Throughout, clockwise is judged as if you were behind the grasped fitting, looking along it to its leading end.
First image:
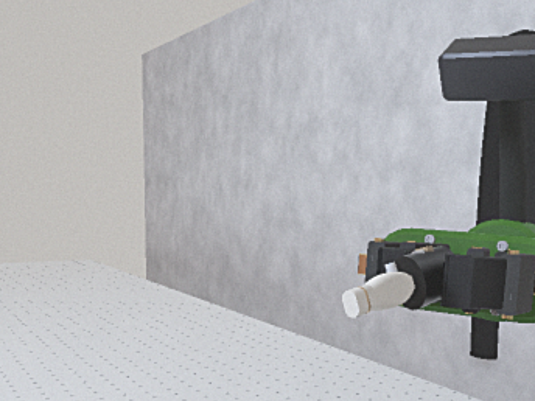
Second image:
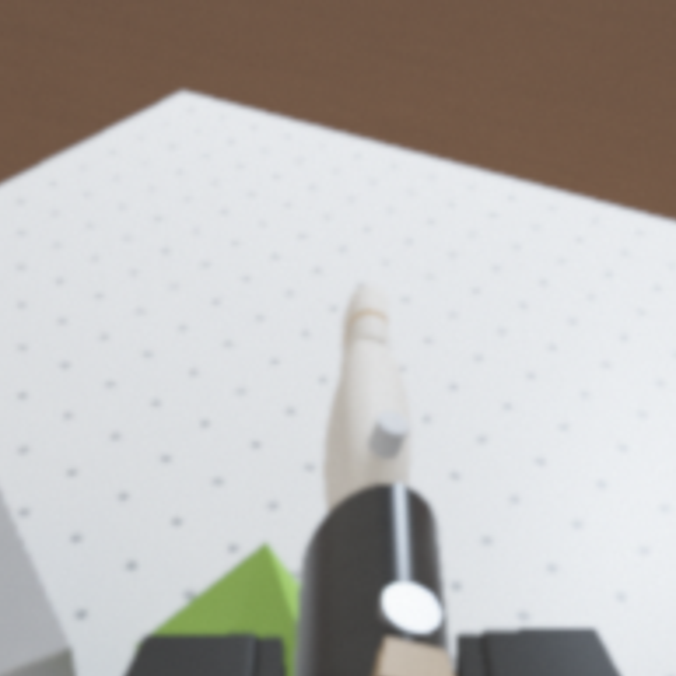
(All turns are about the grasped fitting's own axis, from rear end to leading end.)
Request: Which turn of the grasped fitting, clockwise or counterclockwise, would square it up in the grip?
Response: Counterclockwise

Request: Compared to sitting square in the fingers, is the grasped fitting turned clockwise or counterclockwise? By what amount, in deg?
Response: Clockwise, 19°

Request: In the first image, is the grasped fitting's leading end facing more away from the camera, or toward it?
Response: Toward
